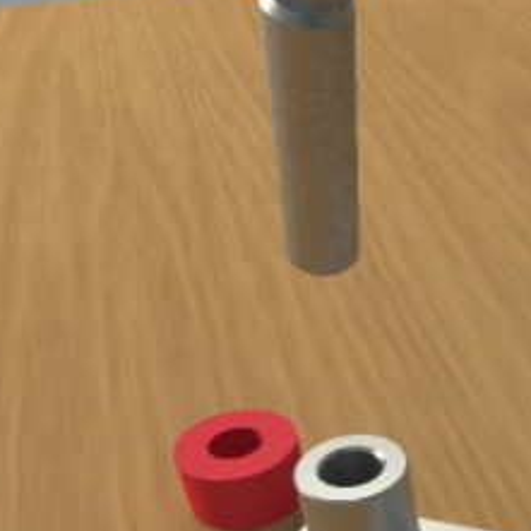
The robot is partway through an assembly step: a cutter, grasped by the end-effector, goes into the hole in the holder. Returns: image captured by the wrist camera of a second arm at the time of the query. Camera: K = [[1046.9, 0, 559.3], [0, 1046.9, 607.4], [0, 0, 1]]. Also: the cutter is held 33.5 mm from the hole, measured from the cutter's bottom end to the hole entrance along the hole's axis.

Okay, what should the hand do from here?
Swing the cutter's rear end 6 degrees to the left and 20 degrees away from the viewer, pivoting on its bottom. Move the cutter 0.19 cm to the left and 0.21 cm away from the viewer. Then push it straight in.

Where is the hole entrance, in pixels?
(351, 466)

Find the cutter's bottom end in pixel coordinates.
(322, 254)

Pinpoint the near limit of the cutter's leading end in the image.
(325, 275)

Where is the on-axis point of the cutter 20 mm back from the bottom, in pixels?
(313, 113)

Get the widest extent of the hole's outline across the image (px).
64

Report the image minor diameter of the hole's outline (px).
36

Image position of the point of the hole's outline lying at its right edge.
(382, 460)

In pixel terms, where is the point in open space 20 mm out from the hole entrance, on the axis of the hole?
(325, 345)

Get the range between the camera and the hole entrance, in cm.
15.9 cm

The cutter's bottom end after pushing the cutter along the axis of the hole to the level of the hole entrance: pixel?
(365, 472)

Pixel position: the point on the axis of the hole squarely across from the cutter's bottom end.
(305, 249)

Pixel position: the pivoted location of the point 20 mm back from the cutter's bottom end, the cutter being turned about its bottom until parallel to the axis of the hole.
(288, 82)
